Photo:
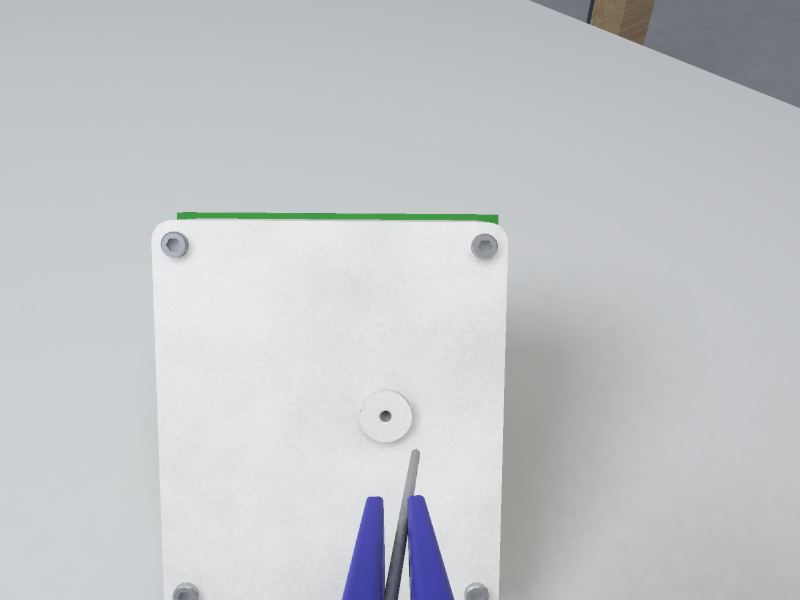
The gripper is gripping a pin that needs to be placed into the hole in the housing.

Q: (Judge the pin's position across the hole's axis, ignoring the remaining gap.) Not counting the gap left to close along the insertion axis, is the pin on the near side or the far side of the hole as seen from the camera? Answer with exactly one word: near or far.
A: far
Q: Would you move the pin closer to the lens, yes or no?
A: Yes
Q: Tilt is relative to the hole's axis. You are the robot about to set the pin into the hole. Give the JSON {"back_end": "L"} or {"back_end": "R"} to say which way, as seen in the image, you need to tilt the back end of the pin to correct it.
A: {"back_end": "R"}
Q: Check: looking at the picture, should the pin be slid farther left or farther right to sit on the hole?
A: Farther left
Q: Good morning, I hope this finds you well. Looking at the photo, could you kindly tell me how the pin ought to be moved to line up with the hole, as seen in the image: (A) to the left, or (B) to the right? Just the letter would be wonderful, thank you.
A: A
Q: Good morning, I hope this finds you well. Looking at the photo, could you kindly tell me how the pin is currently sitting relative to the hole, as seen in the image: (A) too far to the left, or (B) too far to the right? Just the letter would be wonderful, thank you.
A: B
